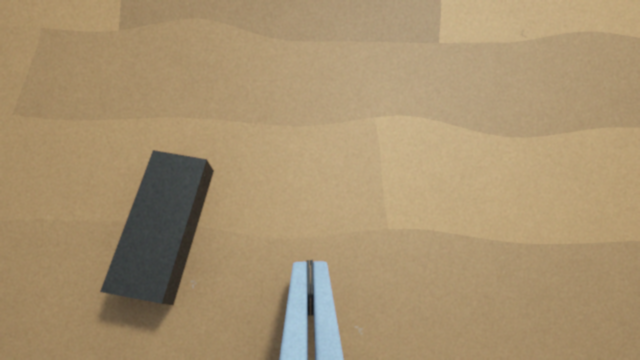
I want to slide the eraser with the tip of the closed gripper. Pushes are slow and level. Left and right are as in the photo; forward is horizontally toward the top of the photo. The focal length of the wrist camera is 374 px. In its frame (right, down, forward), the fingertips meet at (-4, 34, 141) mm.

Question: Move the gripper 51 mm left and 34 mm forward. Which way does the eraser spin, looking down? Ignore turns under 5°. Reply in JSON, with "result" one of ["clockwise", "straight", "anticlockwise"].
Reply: {"result": "anticlockwise"}

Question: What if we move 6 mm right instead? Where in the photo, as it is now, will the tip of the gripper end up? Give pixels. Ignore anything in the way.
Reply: (325, 270)
